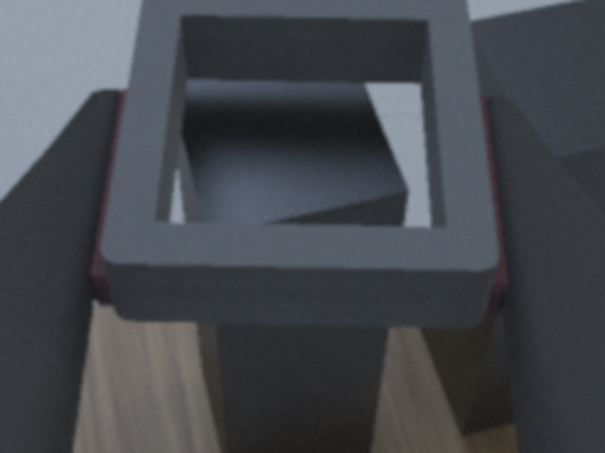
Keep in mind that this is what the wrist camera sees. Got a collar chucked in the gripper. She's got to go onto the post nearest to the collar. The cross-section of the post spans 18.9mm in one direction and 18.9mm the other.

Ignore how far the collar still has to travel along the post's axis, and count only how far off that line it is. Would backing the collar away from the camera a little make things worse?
No
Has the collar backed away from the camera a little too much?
No
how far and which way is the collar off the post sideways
1.7 mm right
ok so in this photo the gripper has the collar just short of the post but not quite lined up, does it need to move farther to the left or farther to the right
farther to the left
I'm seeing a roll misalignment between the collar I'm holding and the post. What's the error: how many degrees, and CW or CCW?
16° CW
